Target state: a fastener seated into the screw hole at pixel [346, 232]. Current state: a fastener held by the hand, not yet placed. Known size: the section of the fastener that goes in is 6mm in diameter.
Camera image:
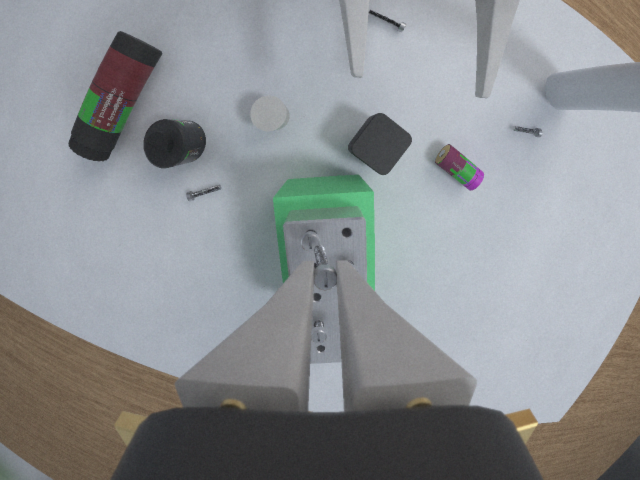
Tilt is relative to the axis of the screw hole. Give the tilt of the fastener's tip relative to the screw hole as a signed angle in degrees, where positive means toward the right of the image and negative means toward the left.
-5°

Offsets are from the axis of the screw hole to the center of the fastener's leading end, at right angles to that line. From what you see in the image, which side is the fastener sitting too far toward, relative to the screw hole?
The left

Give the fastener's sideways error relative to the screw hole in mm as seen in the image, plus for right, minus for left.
-18 mm
